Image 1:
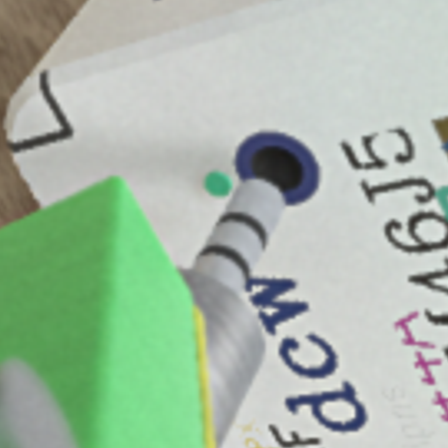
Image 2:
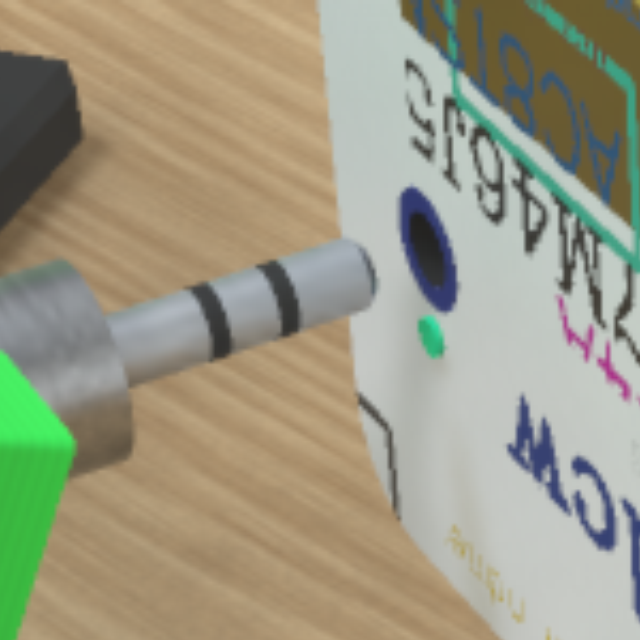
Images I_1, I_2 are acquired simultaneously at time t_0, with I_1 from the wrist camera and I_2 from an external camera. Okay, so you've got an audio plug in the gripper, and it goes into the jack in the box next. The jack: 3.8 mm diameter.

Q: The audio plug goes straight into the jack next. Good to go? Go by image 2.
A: Yes. It's lined up and straight, so guide it straight in.
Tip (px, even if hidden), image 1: (262, 196)
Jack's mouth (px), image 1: (277, 168)
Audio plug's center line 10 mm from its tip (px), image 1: (211, 289)
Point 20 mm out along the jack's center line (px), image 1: (172, 359)
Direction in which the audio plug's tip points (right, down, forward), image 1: [0.38, -0.63, 0.68]
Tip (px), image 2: (365, 270)
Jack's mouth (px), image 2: (428, 249)
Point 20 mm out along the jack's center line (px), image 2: (34, 379)
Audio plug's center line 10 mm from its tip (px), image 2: (170, 334)
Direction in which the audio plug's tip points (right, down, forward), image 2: [0.89, -0.34, 0.29]
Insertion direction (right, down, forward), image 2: [0.89, -0.34, 0.29]
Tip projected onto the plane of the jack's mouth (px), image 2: (428, 249)
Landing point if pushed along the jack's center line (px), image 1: (277, 168)
